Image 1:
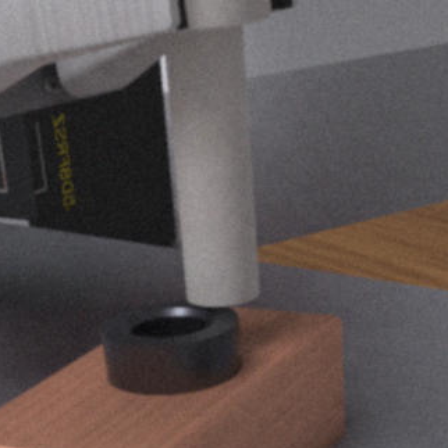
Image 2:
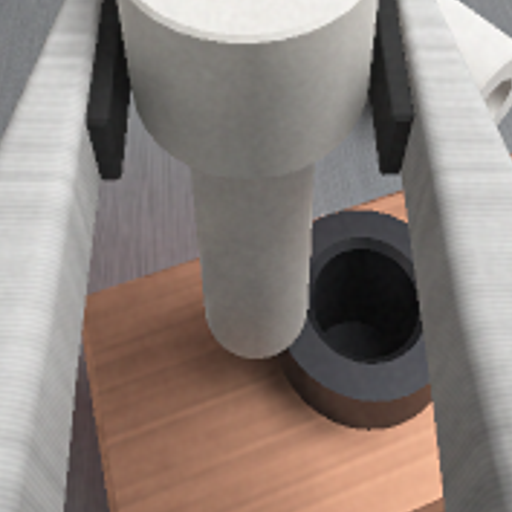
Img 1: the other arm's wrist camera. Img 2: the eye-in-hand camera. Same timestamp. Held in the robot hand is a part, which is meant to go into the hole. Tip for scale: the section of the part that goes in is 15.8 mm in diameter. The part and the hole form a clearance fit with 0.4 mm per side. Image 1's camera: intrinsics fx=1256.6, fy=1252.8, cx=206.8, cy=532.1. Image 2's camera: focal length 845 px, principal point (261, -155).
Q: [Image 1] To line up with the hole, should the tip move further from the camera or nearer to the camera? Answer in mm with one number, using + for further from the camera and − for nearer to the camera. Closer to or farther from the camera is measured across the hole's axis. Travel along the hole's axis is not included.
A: -12.4
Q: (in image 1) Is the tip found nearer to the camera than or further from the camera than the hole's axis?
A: Further
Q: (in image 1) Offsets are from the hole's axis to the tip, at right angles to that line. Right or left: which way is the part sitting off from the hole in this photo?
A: right
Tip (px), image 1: (223, 295)
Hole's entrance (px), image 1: (169, 322)
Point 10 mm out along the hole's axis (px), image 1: (165, 275)
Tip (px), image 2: (256, 302)
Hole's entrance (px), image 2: (366, 296)
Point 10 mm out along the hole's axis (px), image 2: (370, 264)
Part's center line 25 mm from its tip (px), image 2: (253, 215)
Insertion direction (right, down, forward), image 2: [0.01, 0.80, 0.60]
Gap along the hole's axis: 1.0 mm
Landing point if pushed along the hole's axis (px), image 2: (256, 306)
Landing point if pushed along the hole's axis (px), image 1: (223, 299)
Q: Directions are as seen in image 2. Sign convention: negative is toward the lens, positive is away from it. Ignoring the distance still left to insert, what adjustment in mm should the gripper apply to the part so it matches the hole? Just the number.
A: 3.1
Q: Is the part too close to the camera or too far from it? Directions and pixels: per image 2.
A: Too close
